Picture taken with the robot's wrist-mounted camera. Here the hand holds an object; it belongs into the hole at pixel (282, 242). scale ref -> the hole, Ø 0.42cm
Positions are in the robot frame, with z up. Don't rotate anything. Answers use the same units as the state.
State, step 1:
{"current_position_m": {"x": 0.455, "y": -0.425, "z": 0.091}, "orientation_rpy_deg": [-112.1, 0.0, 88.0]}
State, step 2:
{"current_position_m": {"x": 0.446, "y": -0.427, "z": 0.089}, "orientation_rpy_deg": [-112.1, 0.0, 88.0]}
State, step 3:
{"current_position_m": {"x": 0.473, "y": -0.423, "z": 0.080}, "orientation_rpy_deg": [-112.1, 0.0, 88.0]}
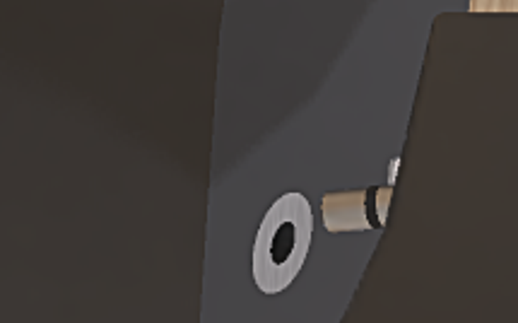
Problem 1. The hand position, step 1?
{"x": 0.455, "y": -0.425, "z": 0.091}
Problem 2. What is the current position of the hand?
{"x": 0.473, "y": -0.423, "z": 0.080}
